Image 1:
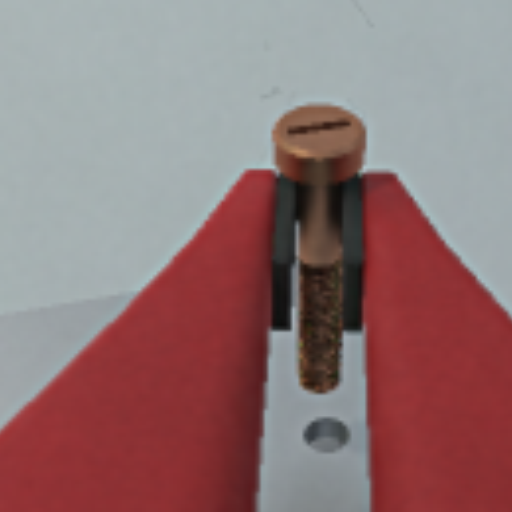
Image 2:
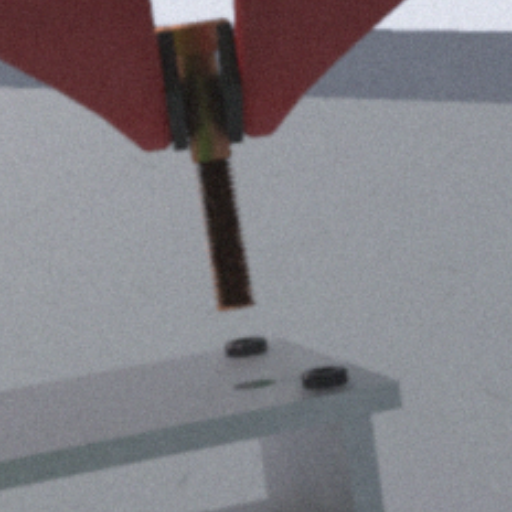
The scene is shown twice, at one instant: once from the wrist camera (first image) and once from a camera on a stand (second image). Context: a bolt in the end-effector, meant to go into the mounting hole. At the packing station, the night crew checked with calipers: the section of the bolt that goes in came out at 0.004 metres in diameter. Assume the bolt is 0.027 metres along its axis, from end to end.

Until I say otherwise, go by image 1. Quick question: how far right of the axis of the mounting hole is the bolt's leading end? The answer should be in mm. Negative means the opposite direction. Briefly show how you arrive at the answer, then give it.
Tip at [319, 379], mounting hole at [326, 435]
Gap along the axis ≈ 7.9 mm
Pushed straight in, it lands at [318, 441]
Its miss has a component of 7.9 px left
Scale that way ≈ 10.9 px/mm
Offset = 7.9 / 10.9 = 0.7 mm
So: -0.7
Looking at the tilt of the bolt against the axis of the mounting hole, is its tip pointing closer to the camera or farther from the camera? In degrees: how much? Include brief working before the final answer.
If it were straight, the bolt would be seen about 45° from end-on
It's seen about 47° from end-on
Its rear end leans 47 - 45 = 2° farther from the camera, so its tip points closer to the camera
So: 2 deg closer
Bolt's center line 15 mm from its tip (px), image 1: [319, 246]
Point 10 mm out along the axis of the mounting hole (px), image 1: [328, 356]
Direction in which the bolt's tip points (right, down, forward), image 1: [0.00, 0.86, 0.51]
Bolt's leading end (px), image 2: [236, 307]
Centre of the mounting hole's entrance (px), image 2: [255, 384]
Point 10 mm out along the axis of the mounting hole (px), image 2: [240, 283]
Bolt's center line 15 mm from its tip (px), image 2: [211, 152]
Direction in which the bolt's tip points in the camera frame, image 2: [0.14, 0.97, 0.20]
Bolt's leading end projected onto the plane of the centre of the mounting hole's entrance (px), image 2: [248, 387]
